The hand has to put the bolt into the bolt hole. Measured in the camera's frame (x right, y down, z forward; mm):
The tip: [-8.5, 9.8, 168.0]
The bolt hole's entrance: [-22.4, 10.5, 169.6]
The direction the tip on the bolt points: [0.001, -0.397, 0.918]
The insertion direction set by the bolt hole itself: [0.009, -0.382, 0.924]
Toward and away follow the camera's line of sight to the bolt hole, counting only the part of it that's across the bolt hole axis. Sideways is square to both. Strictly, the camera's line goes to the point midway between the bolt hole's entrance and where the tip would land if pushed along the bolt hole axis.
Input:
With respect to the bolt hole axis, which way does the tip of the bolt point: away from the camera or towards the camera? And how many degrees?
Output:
towards, 1°
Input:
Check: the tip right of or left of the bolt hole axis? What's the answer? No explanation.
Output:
right
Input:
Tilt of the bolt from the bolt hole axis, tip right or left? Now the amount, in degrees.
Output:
left, 1°
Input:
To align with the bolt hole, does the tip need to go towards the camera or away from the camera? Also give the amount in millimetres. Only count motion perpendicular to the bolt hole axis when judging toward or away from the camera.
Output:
away, 4.3 mm
